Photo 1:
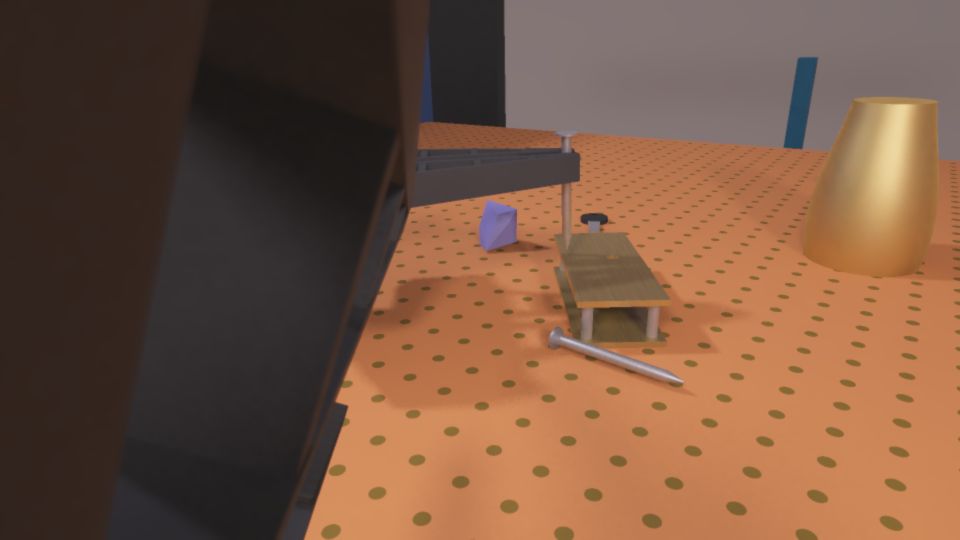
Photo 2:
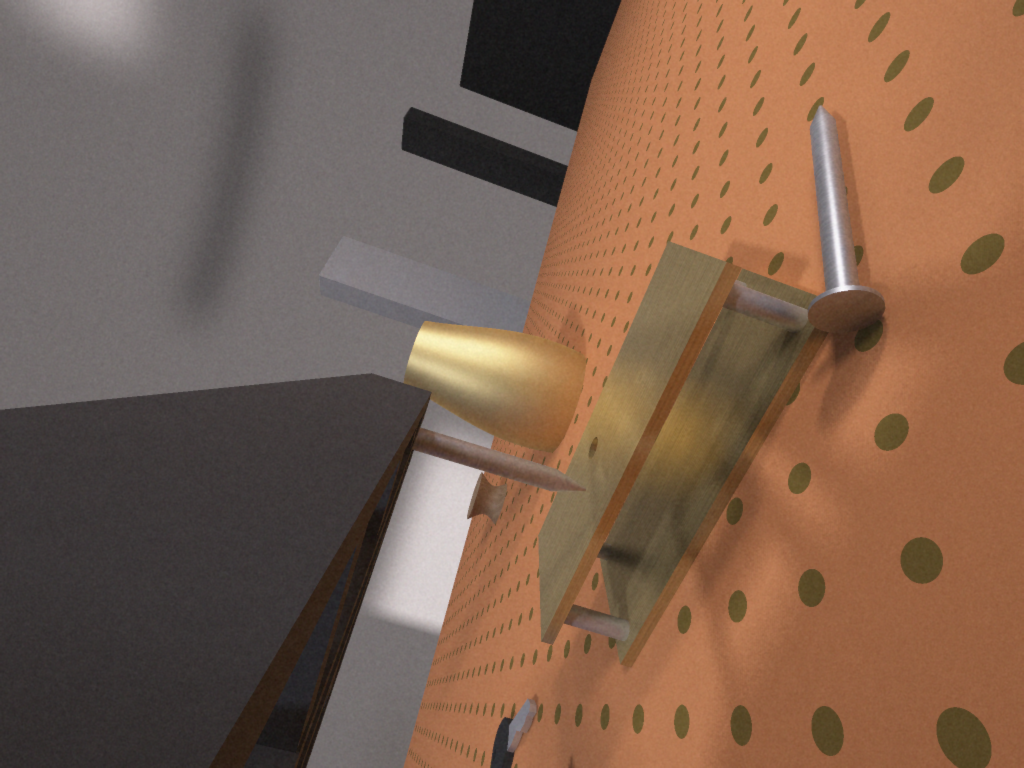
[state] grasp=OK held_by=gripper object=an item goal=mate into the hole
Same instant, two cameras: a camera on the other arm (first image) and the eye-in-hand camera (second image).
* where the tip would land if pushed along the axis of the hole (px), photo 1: x=566, y=259

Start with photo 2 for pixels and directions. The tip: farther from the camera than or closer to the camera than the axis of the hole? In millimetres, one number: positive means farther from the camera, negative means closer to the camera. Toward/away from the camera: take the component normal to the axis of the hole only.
-22.5

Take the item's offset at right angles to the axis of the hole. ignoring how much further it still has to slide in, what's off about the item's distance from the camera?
it's too close
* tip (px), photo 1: x=566, y=249
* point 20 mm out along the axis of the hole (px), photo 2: x=521, y=424
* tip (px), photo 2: x=585, y=489
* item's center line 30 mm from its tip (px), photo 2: x=452, y=449
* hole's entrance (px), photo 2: x=593, y=448
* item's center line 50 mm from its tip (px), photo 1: x=566, y=153
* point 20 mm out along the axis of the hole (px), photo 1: x=614, y=220
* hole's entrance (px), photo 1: x=612, y=257
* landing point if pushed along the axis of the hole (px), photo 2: x=608, y=497
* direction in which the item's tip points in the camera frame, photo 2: [0.95, 0.30, 0.11]
